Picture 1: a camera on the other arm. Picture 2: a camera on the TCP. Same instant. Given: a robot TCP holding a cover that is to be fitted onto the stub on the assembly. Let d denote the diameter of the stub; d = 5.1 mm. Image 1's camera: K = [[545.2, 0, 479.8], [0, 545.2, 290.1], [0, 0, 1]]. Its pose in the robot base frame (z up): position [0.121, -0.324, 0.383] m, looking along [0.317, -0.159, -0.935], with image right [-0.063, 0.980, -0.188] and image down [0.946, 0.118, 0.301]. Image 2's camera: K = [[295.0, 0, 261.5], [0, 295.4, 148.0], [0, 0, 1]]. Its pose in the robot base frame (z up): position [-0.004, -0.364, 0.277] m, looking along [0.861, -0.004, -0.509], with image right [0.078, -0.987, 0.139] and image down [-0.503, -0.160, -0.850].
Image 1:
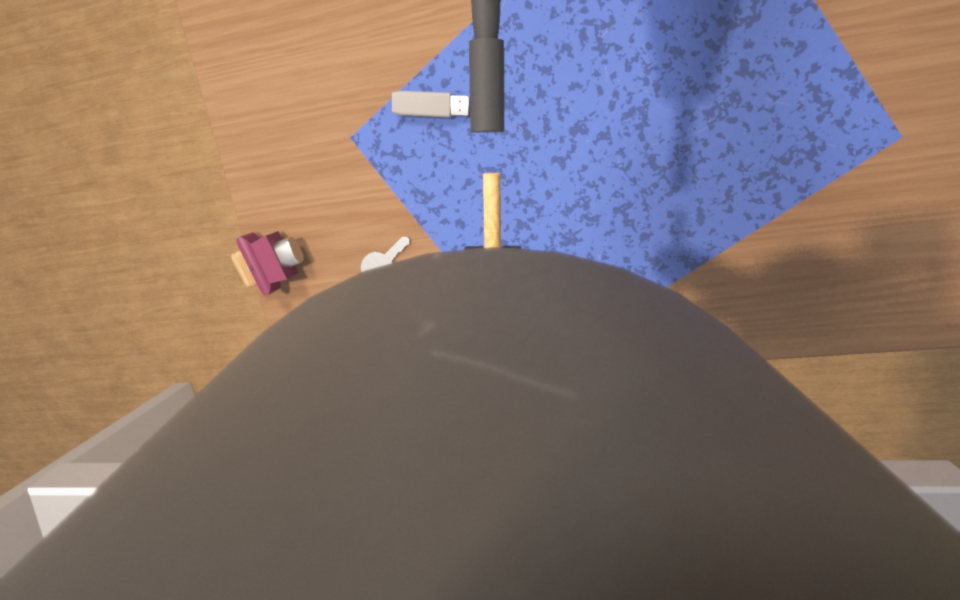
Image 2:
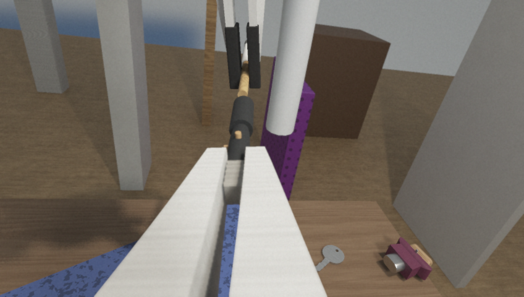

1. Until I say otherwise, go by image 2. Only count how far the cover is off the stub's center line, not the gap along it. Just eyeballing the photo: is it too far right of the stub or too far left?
It's too far right.
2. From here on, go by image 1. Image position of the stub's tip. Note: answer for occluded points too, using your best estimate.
(491, 173)
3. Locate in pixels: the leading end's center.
(487, 132)
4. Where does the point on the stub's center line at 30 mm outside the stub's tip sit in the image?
(490, 64)
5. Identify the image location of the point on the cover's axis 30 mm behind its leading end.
(486, 18)
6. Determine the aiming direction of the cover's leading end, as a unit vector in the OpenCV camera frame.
[0.02, 0.97, 0.26]
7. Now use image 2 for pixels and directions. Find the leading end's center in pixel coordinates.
(243, 104)
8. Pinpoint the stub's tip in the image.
(242, 95)
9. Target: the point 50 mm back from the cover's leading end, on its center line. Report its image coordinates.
(236, 168)
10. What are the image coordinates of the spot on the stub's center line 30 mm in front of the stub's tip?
(239, 123)
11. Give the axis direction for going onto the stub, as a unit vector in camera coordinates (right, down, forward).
[0.00, -0.55, 0.83]
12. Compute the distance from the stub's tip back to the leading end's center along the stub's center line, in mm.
11.7 mm
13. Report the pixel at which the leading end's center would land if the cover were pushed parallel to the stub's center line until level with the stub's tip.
(244, 95)
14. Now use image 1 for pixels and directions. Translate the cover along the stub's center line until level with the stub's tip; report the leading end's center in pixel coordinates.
(488, 173)
